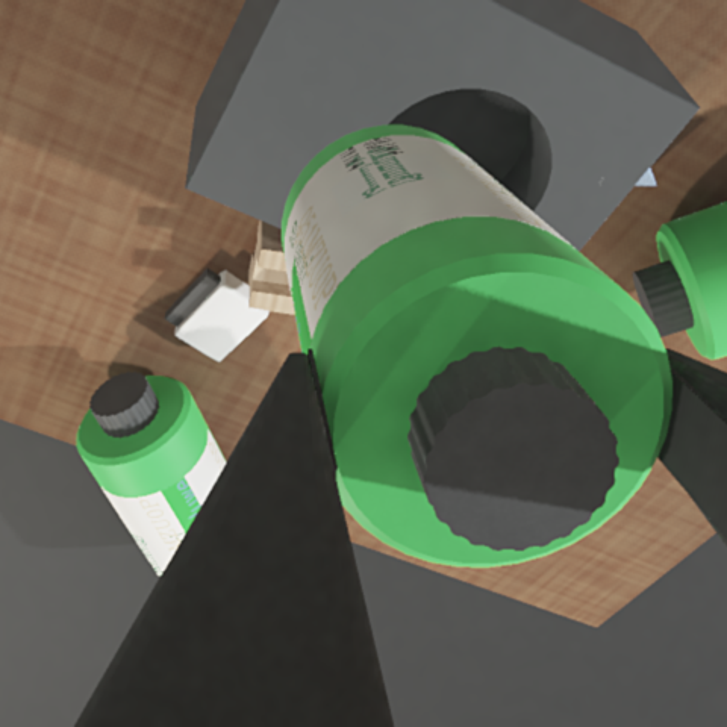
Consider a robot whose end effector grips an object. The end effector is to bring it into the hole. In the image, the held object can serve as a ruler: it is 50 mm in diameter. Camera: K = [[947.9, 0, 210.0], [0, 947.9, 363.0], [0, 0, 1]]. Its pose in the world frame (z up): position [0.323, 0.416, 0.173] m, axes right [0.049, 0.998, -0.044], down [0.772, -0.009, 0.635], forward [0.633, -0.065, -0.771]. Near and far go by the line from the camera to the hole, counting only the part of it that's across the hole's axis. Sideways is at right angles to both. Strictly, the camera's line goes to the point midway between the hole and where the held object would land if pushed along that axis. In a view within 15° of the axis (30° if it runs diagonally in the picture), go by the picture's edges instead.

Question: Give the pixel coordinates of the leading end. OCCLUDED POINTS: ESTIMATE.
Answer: (383, 227)

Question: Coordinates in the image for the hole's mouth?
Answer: (456, 176)

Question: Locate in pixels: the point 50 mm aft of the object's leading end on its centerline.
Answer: (422, 295)

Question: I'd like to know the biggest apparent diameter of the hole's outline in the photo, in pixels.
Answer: 194 px

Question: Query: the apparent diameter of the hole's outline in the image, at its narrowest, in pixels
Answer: 160 px

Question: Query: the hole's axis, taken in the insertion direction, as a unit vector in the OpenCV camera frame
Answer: [0.04, -0.64, 0.77]

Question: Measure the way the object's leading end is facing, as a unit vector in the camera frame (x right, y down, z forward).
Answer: [0.02, -0.40, 0.92]

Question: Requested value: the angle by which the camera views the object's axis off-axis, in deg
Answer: 18°

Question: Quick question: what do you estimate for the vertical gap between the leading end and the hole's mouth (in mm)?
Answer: 43.9 mm

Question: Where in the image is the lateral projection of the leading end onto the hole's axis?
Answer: (483, 261)

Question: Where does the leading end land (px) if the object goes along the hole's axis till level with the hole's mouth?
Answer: (368, 145)

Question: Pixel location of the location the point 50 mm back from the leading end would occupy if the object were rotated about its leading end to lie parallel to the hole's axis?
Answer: (407, 356)

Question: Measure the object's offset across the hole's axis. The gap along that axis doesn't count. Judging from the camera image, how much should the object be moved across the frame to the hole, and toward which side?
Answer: 21.1 mm toward the right

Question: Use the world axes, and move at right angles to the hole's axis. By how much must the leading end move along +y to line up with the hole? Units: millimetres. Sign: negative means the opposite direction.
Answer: +25.4

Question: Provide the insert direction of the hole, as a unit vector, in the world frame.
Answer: [0.00, 0.00, -1.00]

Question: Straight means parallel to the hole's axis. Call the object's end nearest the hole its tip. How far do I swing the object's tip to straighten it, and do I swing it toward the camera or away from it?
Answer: 15°, toward the camera

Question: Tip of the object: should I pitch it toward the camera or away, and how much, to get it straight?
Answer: Toward, 15°

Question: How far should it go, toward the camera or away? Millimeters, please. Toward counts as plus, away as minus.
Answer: -17.6 mm

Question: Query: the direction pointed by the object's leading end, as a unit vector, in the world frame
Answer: [0.28, -0.04, -0.96]

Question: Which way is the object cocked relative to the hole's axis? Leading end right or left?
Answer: Left

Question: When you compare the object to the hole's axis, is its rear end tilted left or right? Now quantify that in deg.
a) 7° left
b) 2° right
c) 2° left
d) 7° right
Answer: d
